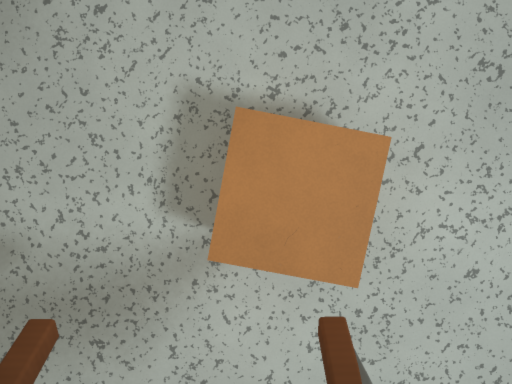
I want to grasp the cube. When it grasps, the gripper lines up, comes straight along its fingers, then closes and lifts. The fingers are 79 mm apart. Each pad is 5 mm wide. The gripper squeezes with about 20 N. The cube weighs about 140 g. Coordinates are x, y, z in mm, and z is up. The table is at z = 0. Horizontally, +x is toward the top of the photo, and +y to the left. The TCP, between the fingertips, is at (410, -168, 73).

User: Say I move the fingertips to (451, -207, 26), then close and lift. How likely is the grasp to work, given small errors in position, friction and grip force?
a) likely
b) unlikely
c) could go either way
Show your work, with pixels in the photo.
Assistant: Open fingertips: (204, 179) and (401, 178)
Their height above the table: 26 mm
Way in: clear.
The fingers overlap it by 30 mm from their tips.
Width at the pads: 55 mm
Once gripped, the pads press on it about 10° from head-on.
Weight: about 140 g
Center of mass: (291, 191)
The pads can hold that.
Answer: a

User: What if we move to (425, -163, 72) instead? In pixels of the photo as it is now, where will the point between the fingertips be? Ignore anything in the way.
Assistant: (172, 275)
